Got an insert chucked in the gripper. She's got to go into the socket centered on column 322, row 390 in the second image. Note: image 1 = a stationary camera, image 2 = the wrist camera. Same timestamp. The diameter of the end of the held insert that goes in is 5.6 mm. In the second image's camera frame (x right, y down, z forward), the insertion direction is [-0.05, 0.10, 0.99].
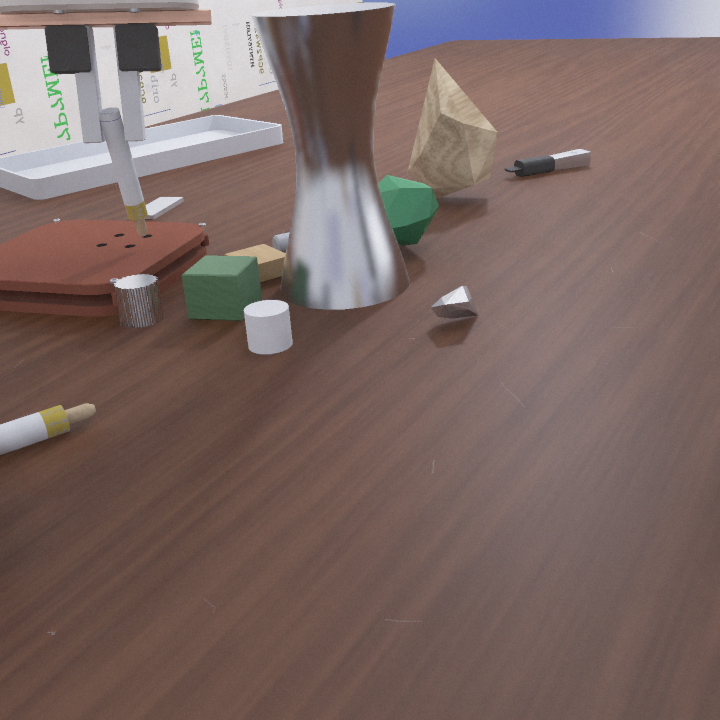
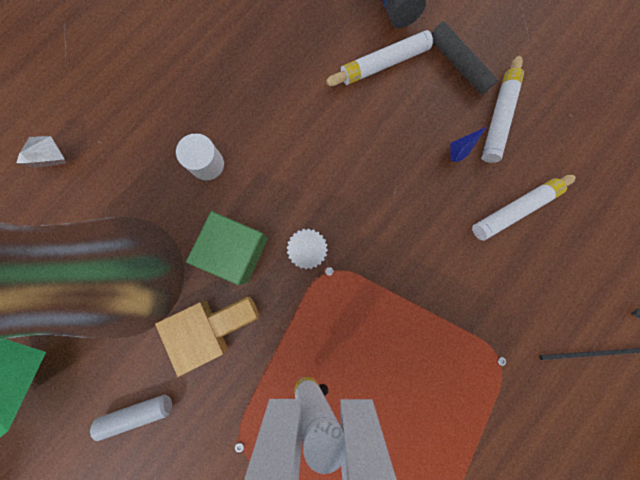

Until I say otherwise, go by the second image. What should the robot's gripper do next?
Tilt the insert's back end 5° left and 10° away from the camera, pivoting on its tip. Move the insert 8.2 mm right and 6.2 mm away from the camera. Then guide it straight in.
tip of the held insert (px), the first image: [143, 235]
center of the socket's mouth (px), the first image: [130, 246]
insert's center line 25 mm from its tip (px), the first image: [131, 192]
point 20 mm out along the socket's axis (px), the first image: [123, 210]
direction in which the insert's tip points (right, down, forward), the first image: [0.11, 0.81, 0.58]
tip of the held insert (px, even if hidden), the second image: [304, 384]
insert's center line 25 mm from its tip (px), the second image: [309, 398]
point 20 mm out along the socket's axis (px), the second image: [325, 410]
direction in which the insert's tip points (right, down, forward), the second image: [-0.12, 0.28, 0.95]
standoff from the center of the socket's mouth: 6.9 mm
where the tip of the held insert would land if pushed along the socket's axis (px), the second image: [304, 378]
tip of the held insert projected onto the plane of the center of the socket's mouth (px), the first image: [145, 247]
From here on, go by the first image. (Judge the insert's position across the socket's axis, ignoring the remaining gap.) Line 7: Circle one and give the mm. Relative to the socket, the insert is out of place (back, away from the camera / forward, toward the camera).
Forward, toward the camera, 6.5 mm
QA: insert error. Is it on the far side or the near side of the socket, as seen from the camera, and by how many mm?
Near side, 6.5 mm
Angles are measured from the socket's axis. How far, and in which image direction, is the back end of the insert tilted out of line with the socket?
5° to the left
